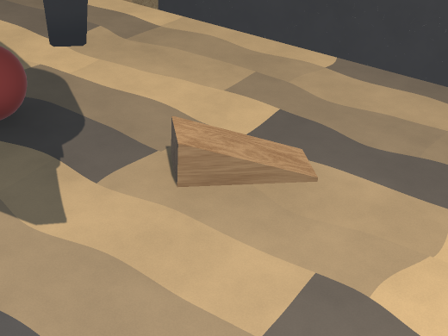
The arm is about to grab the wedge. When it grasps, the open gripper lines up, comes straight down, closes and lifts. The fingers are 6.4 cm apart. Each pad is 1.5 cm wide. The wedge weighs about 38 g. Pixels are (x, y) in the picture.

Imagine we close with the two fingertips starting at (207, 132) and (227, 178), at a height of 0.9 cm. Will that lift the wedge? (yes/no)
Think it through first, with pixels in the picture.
Way in: clear.
The fingers overlap it by 1.6 cm from their tips.
Width at the pads: 4.0 cm
Once gripped, the pads press on it head-on.
Weight: about 38 g
Center of mass: (224, 155), 0.4 cm horizontally from the middle of where it's gripped
The pads can hold that.
Answer: yes
